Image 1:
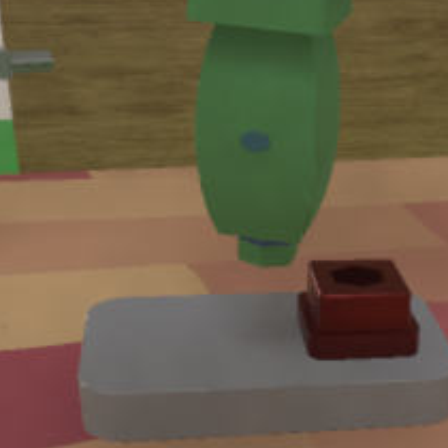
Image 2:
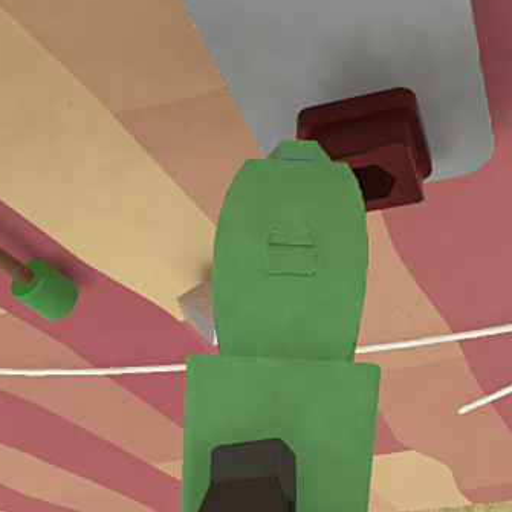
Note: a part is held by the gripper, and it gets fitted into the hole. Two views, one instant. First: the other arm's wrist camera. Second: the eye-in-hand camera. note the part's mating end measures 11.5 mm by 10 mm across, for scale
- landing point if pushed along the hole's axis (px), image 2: (299, 127)

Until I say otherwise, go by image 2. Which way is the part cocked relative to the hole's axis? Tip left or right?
right

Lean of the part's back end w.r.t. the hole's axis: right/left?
left
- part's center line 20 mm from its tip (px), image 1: (270, 150)

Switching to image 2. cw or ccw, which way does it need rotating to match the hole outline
ccw
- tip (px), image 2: (298, 158)
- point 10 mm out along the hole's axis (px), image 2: (368, 225)
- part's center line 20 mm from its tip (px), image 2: (292, 256)
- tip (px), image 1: (267, 257)
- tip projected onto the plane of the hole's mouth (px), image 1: (268, 293)

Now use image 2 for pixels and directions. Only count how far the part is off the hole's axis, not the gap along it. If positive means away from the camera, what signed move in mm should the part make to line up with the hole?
+15.7 mm
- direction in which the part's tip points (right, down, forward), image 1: [-0.09, 0.86, 0.51]
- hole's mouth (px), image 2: (366, 184)
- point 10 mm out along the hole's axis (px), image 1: (359, 227)
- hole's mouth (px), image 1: (357, 276)

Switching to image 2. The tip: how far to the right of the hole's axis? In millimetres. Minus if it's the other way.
-12.3

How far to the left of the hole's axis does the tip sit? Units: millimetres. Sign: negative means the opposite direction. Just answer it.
12.3

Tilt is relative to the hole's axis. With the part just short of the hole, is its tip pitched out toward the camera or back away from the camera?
Out toward the camera

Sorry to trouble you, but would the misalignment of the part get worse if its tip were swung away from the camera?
No

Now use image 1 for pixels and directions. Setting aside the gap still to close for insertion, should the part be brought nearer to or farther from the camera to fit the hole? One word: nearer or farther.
farther
